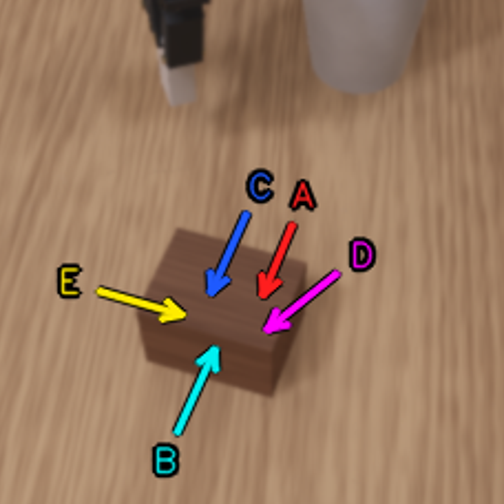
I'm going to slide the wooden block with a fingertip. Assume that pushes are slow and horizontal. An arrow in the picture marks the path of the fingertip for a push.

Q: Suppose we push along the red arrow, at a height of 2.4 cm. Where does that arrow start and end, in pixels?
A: From (292, 225) to (263, 294)

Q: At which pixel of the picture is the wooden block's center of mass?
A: (224, 312)

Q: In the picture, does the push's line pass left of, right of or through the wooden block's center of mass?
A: Right of it

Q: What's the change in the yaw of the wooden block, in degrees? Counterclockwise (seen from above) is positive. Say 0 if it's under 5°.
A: -23
